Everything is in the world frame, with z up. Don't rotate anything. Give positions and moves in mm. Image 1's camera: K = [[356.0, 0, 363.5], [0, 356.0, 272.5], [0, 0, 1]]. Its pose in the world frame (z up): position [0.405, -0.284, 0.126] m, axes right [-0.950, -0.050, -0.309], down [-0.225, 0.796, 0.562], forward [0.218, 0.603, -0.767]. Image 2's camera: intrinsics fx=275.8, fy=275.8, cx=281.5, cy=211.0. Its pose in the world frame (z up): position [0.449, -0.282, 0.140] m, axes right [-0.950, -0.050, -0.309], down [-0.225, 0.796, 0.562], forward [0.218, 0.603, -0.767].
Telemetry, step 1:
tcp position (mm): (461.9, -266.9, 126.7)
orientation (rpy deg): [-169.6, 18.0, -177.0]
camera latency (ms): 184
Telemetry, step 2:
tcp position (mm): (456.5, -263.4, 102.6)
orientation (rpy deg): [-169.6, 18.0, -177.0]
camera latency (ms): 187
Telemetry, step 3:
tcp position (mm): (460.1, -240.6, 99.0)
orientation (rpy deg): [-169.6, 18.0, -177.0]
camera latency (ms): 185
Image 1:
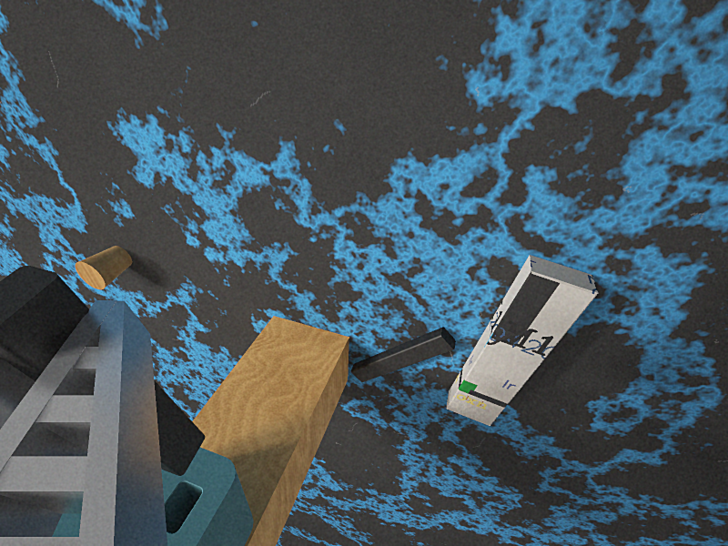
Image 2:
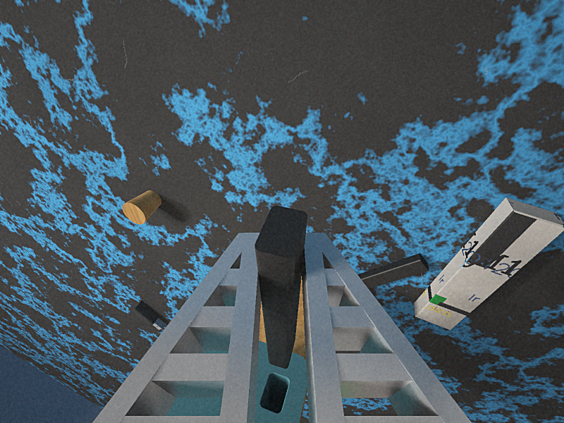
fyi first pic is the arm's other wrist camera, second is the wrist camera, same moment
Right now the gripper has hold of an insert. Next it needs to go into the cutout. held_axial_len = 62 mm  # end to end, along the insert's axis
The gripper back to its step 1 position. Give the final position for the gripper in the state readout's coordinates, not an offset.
(461.9, -266.9, 126.7)
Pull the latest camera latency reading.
185 ms
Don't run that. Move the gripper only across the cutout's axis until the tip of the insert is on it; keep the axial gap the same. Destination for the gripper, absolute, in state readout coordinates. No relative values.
(459.3, -240.6, 106.8)
